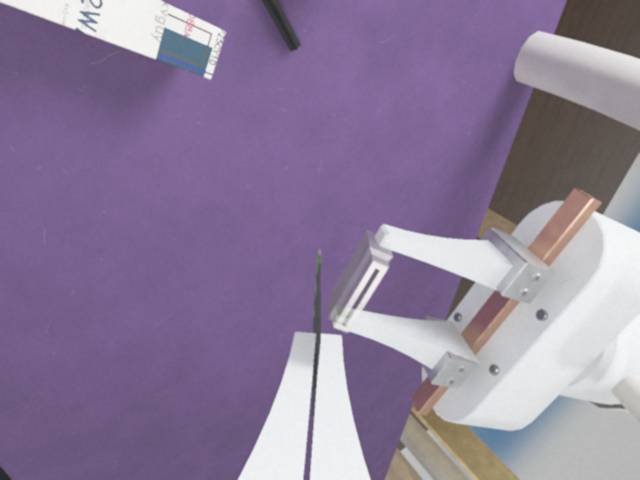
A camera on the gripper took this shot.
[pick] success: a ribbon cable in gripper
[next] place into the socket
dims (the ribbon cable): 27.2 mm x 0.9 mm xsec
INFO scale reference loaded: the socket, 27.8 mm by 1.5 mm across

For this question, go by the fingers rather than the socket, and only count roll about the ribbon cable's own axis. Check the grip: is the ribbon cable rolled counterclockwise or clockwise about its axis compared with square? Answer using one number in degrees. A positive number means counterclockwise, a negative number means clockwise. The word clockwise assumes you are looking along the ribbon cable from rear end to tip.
0

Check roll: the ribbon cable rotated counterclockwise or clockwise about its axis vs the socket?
counterclockwise

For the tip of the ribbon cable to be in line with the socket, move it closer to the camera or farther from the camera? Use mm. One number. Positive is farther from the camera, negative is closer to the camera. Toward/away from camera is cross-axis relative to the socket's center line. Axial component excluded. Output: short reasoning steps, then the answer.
Tip at (316, 282), socket at (359, 299)
Gap along the axis ≈ 0.4 mm
Pushed straight in, it lands at (316, 281)
Its miss has a component of 17.0 px closer to the camera
Scale that way ≈ 2.3 px/mm
Offset = 17.0 / 2.3 = 7.4 mm
Final answer: 7.4

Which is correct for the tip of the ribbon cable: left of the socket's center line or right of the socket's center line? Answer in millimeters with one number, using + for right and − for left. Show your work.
Tip at (316, 282), socket at (359, 299)
Gap along the axis ≈ 0.4 mm
Pushed straight in, it lands at (316, 281)
Its miss has a component of 42.9 px left
Scale that way ≈ 2.72 px/mm
Offset = 42.9 / 2.72 = 15.8 mm
Final answer: -15.8

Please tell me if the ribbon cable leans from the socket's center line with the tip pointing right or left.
left

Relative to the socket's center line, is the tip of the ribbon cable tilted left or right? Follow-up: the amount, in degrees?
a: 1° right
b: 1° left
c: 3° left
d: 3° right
c

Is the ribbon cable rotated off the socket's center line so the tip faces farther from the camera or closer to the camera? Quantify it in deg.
closer, 1°
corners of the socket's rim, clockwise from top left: (375, 268), (379, 270), (344, 326), (341, 325)
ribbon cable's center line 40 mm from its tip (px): (316, 360)
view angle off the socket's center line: 34°
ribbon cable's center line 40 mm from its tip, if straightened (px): (309, 357)
